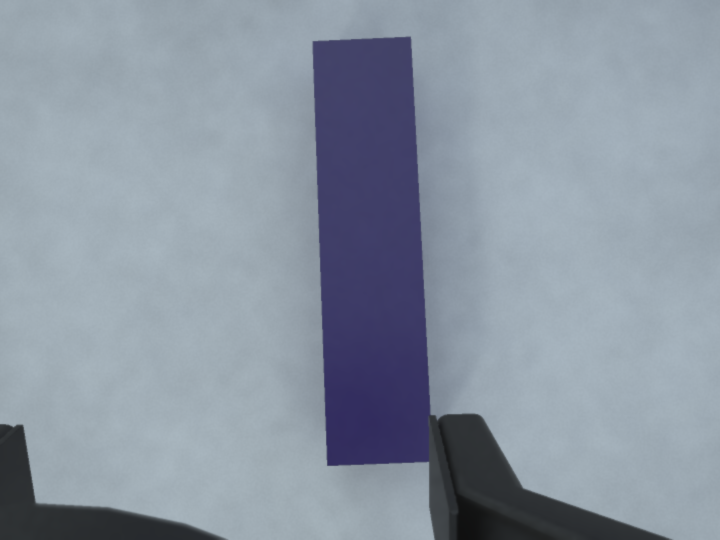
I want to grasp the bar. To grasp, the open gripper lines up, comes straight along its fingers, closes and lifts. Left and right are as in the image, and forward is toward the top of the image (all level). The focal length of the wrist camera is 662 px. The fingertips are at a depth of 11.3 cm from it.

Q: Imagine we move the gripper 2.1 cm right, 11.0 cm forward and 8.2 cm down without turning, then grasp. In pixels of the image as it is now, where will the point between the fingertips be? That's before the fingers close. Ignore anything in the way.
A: (360, 55)

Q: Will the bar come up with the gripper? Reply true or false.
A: false
